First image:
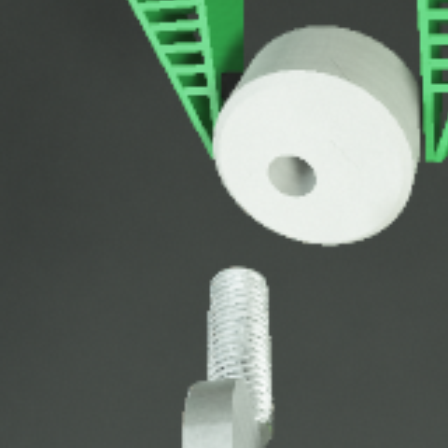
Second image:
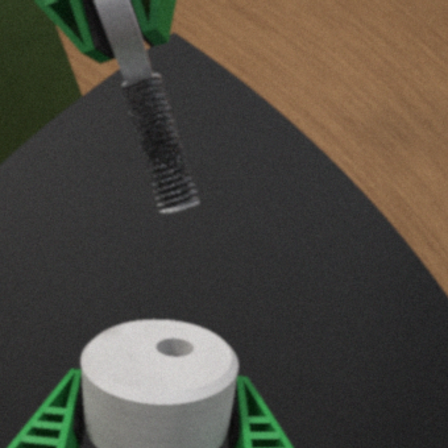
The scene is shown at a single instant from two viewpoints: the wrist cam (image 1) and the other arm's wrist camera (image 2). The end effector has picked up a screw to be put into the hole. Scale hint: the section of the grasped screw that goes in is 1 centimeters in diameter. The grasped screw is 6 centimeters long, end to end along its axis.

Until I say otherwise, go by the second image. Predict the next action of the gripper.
Swing the screw's tail end 18 degrees right and 4 degrees closer to the camera, pivoting on its tip. Shift the screw 1.8 mm farther from the camera. Then guide it straight in.
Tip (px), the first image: (238, 287)
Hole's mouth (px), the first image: (291, 176)
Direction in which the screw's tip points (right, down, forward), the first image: [0.06, -0.72, 0.69]
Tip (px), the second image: (180, 208)
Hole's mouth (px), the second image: (174, 347)
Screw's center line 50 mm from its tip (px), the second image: (116, 11)
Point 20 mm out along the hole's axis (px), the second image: (178, 275)
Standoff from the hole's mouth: 37.0 mm
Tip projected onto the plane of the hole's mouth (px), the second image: (173, 350)
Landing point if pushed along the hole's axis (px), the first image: (292, 168)
